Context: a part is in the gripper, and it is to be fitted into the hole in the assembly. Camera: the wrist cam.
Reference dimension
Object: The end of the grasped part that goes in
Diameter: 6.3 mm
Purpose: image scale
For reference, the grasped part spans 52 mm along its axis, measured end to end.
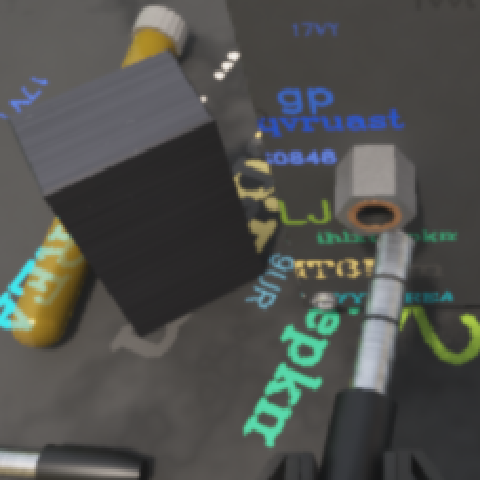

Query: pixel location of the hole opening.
(374, 215)

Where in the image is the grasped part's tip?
(397, 237)

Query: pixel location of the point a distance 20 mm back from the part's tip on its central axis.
(377, 342)

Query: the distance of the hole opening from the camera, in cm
14.1 cm

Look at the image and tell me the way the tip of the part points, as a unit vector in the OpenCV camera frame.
[0.16, -0.85, 0.50]

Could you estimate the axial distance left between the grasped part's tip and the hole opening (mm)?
6 mm

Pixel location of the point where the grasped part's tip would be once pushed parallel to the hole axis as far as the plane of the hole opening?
(396, 210)

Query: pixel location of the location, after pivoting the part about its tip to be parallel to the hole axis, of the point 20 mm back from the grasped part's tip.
(398, 343)

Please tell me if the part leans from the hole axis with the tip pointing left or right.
right

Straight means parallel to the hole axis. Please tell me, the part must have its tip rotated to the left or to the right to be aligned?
To the left.

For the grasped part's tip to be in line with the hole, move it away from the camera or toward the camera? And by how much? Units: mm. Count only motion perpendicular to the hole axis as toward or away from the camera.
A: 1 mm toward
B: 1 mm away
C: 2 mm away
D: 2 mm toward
C

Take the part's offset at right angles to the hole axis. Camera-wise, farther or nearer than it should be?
Nearer

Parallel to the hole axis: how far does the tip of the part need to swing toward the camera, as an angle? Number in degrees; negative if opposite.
-1
